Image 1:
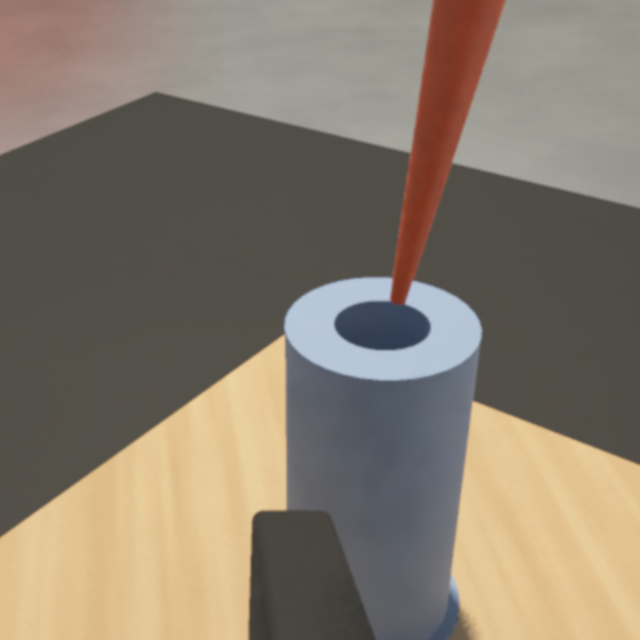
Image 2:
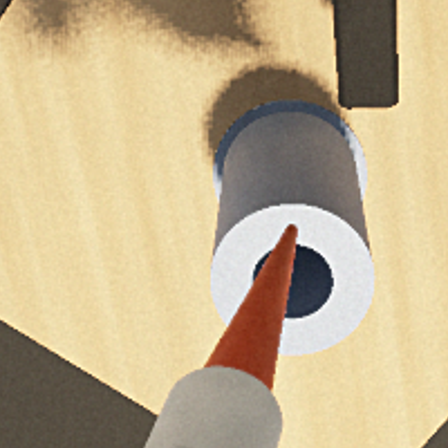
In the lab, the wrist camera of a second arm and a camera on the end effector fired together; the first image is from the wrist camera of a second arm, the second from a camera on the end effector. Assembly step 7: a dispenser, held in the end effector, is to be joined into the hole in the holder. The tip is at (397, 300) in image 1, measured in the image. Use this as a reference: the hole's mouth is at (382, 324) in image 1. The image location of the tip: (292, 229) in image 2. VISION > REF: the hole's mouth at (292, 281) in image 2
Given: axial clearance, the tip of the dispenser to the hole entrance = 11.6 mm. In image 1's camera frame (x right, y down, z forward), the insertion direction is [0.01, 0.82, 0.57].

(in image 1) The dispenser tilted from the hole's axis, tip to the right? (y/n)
no
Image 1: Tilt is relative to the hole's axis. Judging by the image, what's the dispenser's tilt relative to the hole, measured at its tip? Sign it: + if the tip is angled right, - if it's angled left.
-9°
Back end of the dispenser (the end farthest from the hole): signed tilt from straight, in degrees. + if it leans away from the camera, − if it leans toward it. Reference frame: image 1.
4°
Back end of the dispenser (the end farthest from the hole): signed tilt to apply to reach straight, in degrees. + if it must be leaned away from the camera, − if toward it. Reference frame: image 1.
-4°
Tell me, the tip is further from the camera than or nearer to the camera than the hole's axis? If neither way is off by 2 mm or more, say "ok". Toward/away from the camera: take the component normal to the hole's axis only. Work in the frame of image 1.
nearer
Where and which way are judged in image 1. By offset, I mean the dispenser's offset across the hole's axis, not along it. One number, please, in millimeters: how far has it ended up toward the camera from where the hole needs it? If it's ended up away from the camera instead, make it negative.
+14 mm
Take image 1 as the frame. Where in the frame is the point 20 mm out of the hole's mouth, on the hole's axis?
(390, 188)
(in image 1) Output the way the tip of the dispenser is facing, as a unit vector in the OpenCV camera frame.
[-0.15, 0.84, 0.52]
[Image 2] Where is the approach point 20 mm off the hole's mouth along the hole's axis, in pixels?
(293, 335)
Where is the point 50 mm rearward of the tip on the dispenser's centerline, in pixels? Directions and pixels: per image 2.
(228, 405)
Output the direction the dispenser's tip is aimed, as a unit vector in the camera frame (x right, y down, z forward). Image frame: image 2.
[0.10, -0.48, 0.87]
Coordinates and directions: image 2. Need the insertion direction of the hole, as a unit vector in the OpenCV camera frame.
[-0.06, -0.44, 0.90]
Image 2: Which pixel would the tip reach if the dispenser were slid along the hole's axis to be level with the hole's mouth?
(291, 203)
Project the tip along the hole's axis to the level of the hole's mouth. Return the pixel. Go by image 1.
(392, 380)
